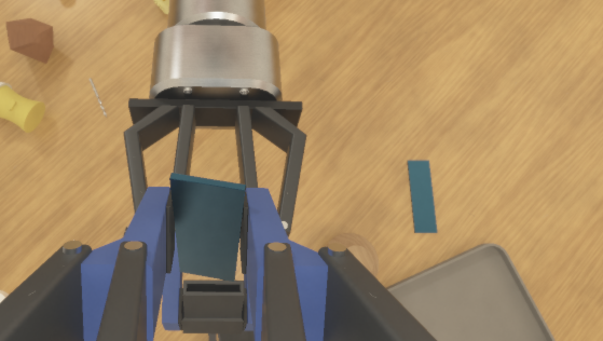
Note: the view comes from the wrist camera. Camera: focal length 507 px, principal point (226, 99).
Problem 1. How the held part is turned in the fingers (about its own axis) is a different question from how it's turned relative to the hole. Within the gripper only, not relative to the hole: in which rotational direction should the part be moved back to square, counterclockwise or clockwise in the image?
Counterclockwise
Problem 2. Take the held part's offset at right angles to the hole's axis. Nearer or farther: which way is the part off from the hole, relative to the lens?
Nearer
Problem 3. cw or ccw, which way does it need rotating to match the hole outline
ccw
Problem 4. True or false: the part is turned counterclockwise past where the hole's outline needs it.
False
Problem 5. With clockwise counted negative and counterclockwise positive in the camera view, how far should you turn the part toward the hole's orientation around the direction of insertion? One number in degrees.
+10°
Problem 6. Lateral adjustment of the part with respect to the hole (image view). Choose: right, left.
Right
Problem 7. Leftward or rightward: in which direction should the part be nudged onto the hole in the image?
Rightward
